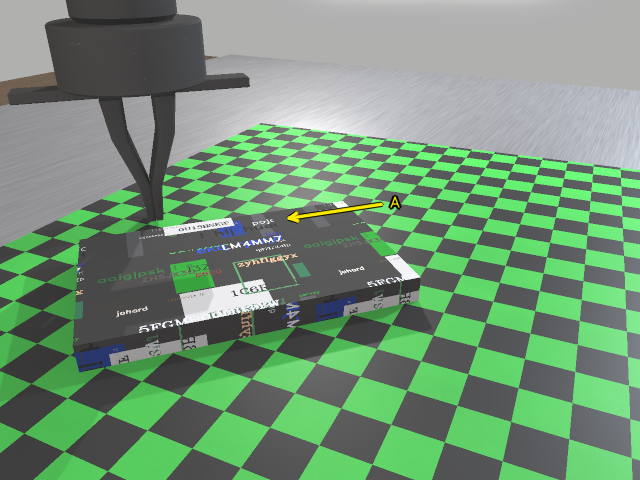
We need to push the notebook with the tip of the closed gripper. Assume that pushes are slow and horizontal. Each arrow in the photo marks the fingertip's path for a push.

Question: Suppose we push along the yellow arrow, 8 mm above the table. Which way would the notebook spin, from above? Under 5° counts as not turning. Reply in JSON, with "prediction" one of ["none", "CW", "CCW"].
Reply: {"prediction": "CCW"}

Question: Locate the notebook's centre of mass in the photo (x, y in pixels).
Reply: (239, 268)
